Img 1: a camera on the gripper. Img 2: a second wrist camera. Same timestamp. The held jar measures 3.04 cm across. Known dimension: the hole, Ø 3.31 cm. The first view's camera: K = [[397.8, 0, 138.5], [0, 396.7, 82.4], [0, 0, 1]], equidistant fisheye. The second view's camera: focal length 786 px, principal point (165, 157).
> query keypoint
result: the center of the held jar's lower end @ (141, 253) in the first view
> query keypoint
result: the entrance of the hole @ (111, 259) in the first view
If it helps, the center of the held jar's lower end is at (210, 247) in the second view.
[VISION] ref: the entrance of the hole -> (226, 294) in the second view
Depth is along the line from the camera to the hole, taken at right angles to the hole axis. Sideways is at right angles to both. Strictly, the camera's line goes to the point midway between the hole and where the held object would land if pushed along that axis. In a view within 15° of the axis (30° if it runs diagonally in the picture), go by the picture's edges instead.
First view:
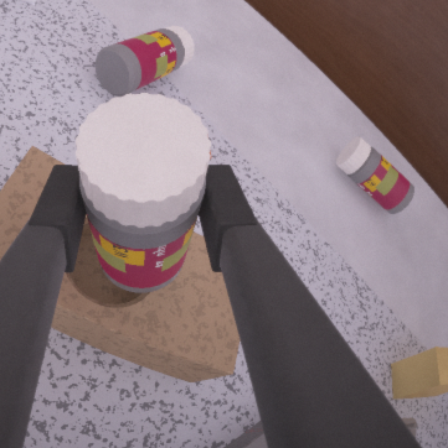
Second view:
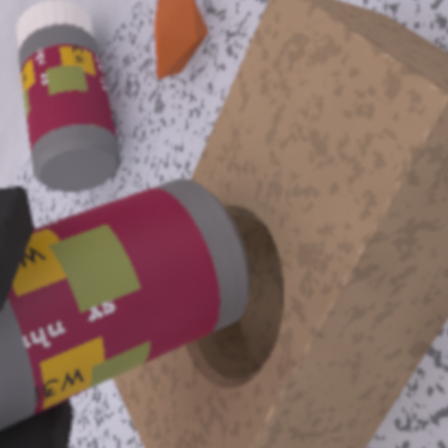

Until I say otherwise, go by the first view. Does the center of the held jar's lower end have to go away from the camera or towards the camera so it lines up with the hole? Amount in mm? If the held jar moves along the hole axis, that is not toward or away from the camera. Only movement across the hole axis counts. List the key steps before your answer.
The first view: leading end at (141, 253), hole at (111, 259)
The second view: leading end at (210, 247), hole at (226, 294)
Let g be the gap along the axis, d the offset away from the first view's camera, and s the offset to the right in the first view
s ≈ 5.7 mm
In the first view it looks 8.8 mm out along the axis: 0.49 g + 0.87 d - 0.03 s = 8.8
In the second view it looks 3.6 mm out along the axis: 0.81 g + 0.28 d - 0.51 s = 3.6
Solving: g = 5.5 mm, d = 7.2 mm
=> towards, 7.2 mm

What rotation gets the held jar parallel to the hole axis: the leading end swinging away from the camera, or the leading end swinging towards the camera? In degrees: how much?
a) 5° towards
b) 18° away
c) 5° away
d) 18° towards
d

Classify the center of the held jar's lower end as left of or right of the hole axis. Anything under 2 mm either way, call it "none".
right
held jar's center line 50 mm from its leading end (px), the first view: (142, 184)
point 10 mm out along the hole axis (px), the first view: (122, 249)
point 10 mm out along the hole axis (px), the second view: (184, 292)
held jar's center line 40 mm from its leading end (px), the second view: (25, 321)
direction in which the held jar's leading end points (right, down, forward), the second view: [0.85, -0.28, 0.45]
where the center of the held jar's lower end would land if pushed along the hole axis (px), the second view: (231, 249)
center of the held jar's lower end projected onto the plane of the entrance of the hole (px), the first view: (135, 259)

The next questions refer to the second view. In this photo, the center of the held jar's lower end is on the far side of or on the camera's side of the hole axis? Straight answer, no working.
camera's side
